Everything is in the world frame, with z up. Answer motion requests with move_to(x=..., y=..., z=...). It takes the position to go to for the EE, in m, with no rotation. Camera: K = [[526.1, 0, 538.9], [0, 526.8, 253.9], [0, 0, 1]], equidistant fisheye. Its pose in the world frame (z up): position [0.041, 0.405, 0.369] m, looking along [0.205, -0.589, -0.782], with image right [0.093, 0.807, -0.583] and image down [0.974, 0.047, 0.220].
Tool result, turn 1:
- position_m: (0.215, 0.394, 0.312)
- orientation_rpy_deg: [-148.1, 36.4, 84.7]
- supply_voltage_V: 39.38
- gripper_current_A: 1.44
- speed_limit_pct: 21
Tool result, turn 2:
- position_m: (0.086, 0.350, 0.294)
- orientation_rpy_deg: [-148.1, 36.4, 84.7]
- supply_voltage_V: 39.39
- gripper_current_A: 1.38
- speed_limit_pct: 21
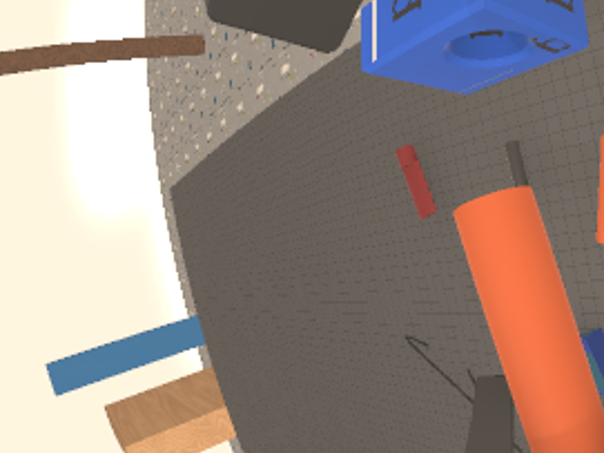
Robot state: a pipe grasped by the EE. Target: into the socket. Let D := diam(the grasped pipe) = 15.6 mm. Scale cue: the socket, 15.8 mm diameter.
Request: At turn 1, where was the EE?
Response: (0.215, 0.394, 0.312)

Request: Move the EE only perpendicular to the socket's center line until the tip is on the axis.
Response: move_to(x=0.086, y=0.353, z=0.294)
